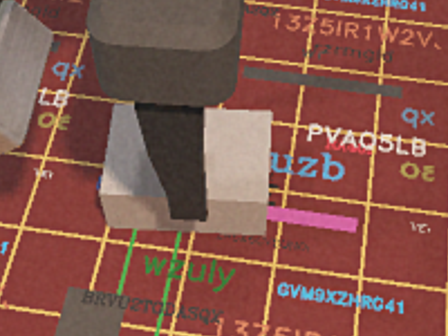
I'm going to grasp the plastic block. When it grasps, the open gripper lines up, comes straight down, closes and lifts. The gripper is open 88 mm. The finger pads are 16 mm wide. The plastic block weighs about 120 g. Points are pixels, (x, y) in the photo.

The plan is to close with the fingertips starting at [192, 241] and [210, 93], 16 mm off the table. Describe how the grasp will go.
It's held firmly, and lifts cleanly.
